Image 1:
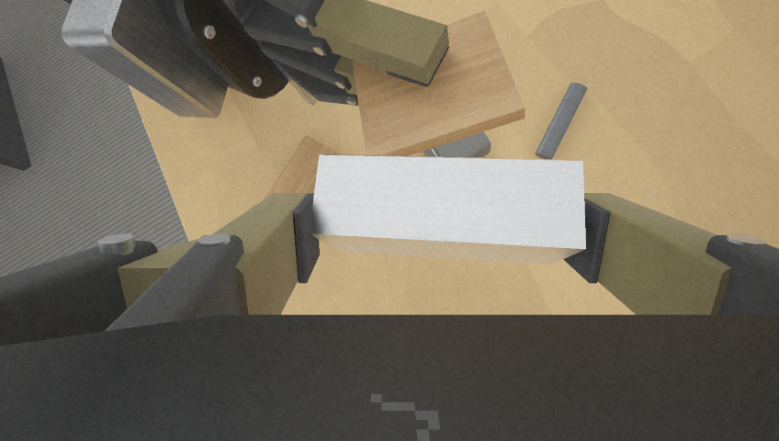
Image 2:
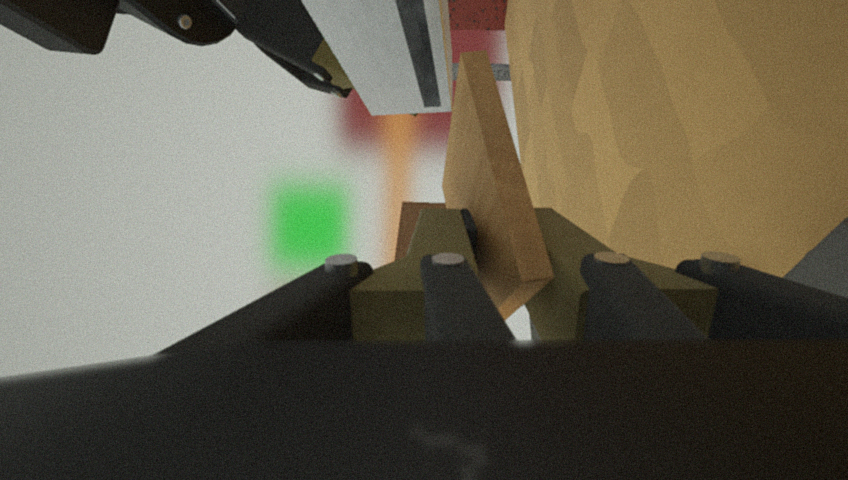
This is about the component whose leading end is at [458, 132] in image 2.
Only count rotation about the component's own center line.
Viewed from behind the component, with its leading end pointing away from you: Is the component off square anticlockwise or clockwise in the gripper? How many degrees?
3° clockwise
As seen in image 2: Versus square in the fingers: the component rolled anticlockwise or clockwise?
clockwise
